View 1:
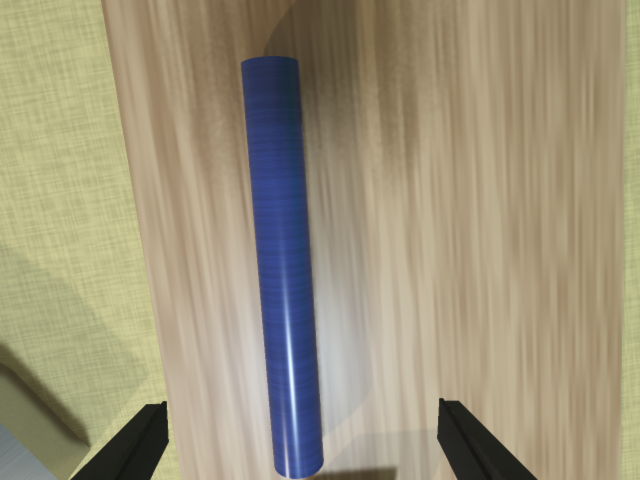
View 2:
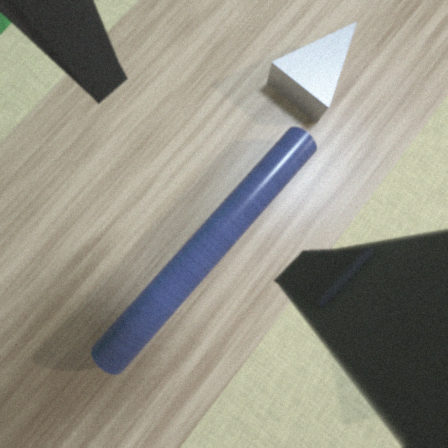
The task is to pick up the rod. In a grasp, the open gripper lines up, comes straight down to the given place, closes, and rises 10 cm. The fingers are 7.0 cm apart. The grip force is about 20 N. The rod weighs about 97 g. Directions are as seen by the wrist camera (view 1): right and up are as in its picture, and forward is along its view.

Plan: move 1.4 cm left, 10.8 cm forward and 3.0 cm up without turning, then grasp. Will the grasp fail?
No.

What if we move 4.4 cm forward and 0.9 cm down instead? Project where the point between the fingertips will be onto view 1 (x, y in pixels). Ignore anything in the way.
(308, 394)

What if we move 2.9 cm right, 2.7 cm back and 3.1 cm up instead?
(446, 318)

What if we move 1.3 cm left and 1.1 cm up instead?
(253, 375)
